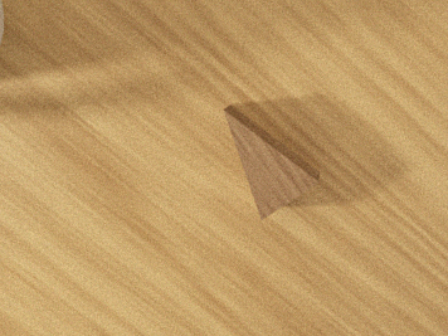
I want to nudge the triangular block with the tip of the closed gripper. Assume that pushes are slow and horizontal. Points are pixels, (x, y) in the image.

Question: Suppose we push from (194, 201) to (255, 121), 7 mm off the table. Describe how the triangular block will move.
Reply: It slides, and turns clockwise by about 40° (seen from above).
